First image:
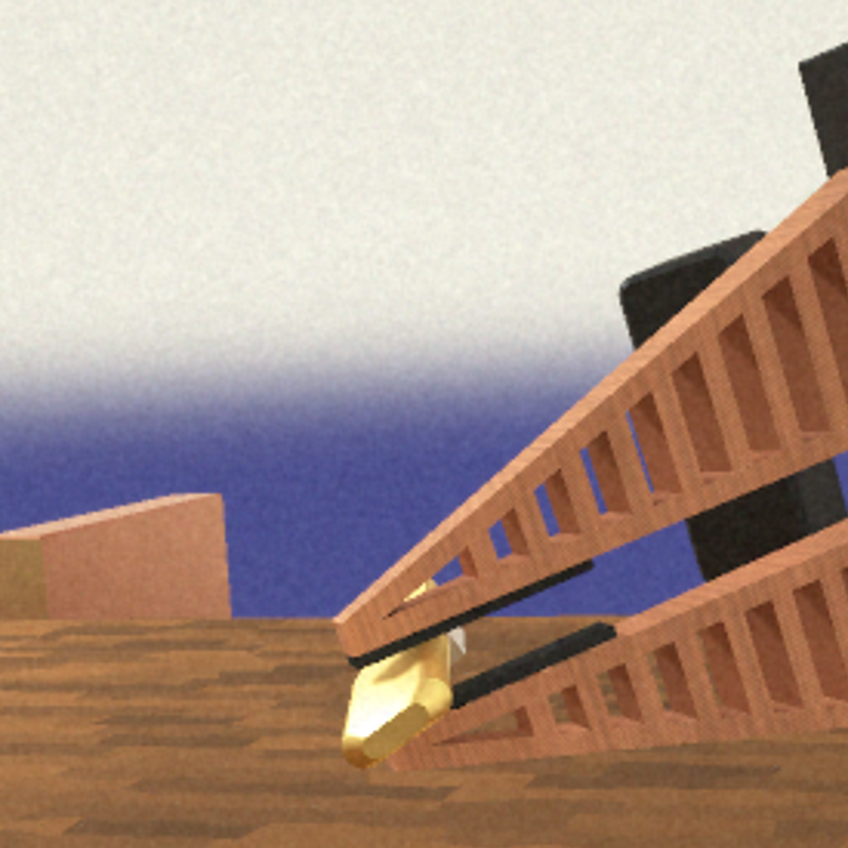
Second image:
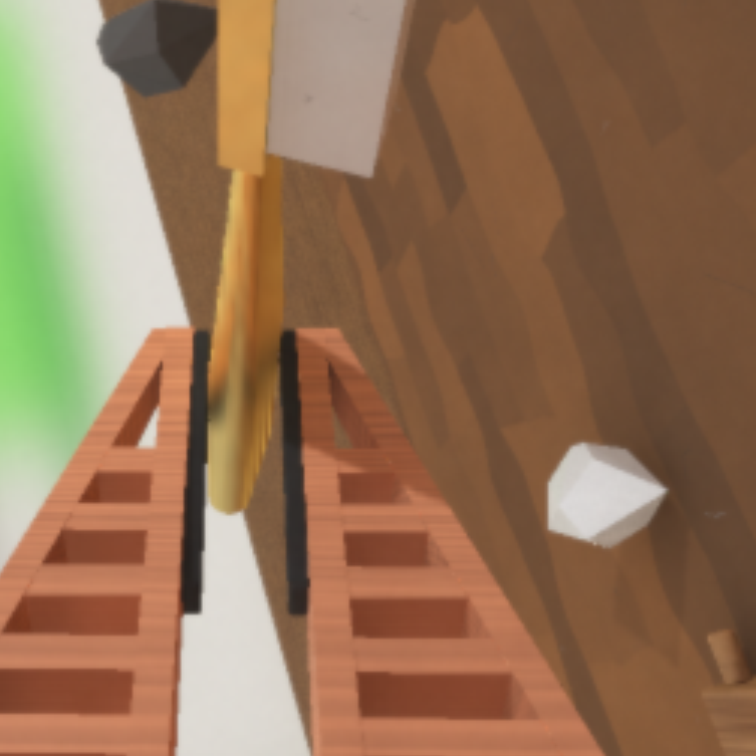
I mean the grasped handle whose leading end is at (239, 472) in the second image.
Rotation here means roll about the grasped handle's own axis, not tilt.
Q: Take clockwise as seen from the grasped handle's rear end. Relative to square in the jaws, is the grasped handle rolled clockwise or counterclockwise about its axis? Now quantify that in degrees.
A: clockwise, 16.6°
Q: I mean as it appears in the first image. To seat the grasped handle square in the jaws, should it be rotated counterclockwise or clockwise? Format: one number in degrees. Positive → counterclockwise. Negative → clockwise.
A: -16.6
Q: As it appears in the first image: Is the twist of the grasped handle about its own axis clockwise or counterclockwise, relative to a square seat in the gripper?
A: counterclockwise
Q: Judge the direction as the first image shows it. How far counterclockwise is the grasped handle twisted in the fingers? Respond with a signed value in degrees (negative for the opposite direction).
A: 16.6
